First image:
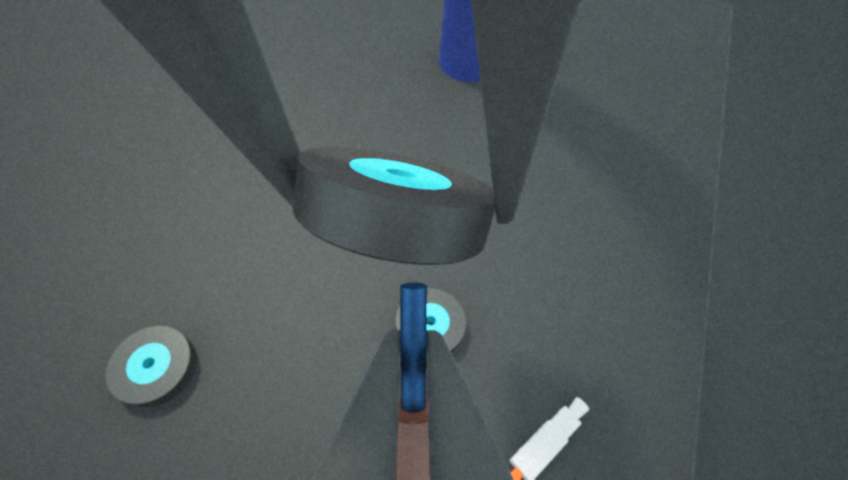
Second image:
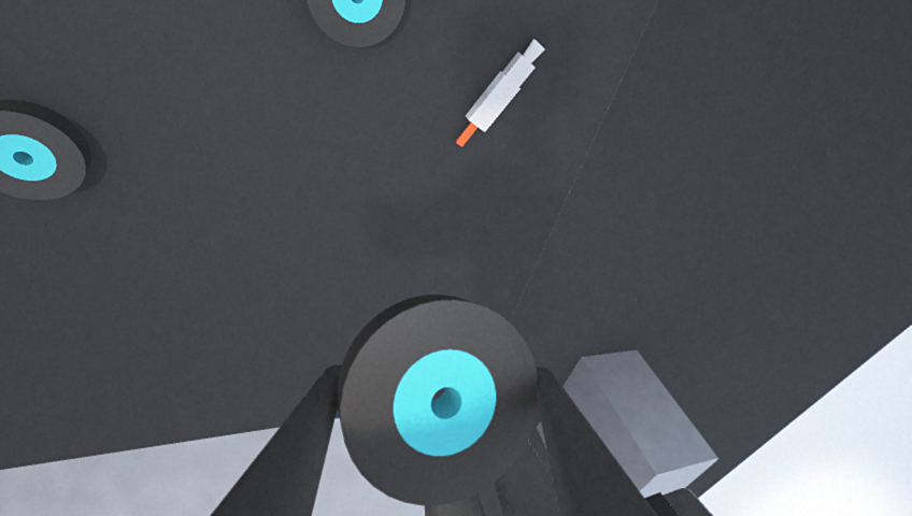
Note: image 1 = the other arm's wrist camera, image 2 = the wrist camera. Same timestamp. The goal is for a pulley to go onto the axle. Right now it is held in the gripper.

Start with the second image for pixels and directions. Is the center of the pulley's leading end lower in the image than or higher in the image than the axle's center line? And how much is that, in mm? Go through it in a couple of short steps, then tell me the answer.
Leading end at [431, 386], axle at [450, 372]
Gap along the axis ≈ 14.6 mm
Pushed straight on, it lands at [431, 376]
Its miss has a component of 4.6 px toward the bottom of the picture
Scale that way ≈ 3.8 px/mm
Offset = 4.6 / 3.8 = 1.2 mm
Final answer: Lower, 1.2 mm
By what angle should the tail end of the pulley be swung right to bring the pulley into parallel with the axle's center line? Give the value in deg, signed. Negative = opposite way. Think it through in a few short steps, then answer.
Leading end at [431, 386]
10 mm back along its center line: [443, 399]
If it were straight, that would be at [432, 393]
The difference has a component of 11.7 px right
At about 4.64 px/mm, that's 11.7 / 4.64 = 2.5 mm
Its tail end leans asin(2.5 / 10) = 14° that way, so its leading end points left
Final answer: -14
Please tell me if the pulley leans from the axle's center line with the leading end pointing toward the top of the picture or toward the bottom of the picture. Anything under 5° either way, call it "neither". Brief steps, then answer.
Leading end at [431, 386]
10 mm back along its center line: [443, 399]
If it were straight, that would be at [432, 393]
The difference has a component of 6.4 px toward the bottom of the picture
At about 4.76 px/mm, that's 6.4 / 4.76 = 1.3 mm
Its tail end leans asin(1.3 / 10) = 7° that way, so its leading end points toward the top of the picture
Final answer: Up
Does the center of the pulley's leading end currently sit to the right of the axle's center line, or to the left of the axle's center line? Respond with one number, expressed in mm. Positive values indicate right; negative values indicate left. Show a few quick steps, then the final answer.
Leading end at [431, 386], axle at [450, 372]
Gap along the axis ≈ 14.6 mm
Pushed straight on, it lands at [431, 376]
Its miss has a component of 19.0 px left
Scale that way ≈ 3.72 px/mm
Offset = 19.0 / 3.72 = 5.1 mm
Final answer: -5.1
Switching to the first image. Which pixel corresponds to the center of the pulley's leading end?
[391, 223]
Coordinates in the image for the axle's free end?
[413, 285]
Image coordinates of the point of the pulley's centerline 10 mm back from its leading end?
[399, 181]
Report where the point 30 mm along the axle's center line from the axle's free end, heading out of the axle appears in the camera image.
[414, 155]
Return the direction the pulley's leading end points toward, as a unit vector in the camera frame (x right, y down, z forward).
[-0.21, 0.91, 0.35]
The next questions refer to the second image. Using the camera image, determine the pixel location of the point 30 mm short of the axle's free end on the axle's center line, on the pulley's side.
[457, 392]
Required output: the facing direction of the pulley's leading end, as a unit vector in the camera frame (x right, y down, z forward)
[-0.31, -0.03, 0.95]
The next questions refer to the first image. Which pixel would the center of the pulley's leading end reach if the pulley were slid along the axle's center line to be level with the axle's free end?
[391, 285]
